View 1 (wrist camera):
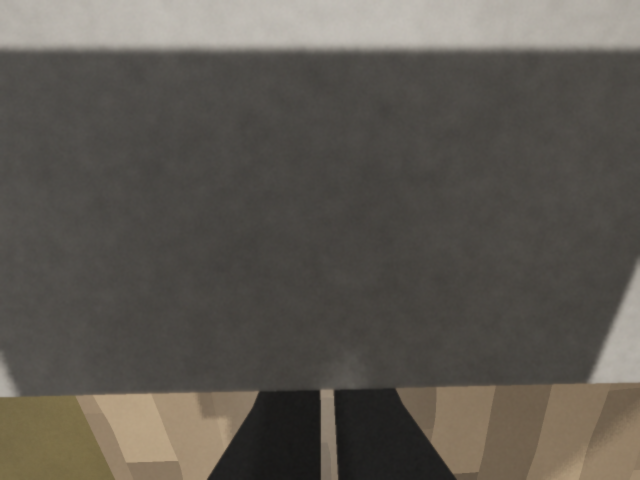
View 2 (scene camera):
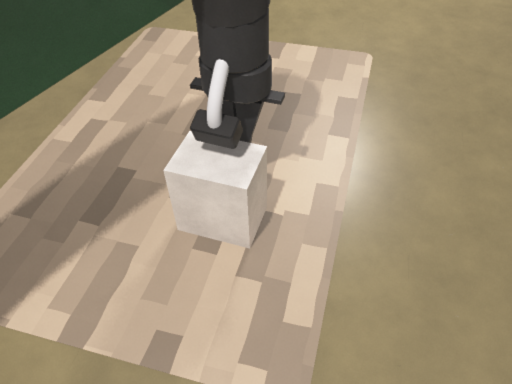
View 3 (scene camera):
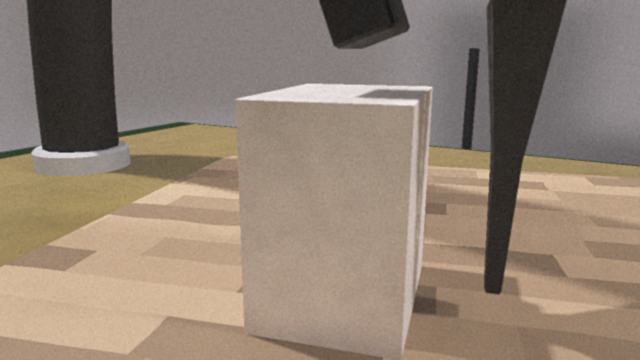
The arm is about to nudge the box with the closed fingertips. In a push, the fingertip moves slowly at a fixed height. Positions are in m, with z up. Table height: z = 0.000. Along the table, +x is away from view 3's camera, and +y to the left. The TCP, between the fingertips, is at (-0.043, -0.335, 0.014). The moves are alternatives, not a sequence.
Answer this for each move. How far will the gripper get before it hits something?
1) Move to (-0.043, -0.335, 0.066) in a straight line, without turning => All the way
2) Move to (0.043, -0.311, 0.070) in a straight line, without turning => About 0.065 m
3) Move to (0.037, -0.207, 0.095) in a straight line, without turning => About 0.033 m
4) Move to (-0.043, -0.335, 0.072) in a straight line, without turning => All the way
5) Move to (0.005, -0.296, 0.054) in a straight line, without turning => About 0.041 m
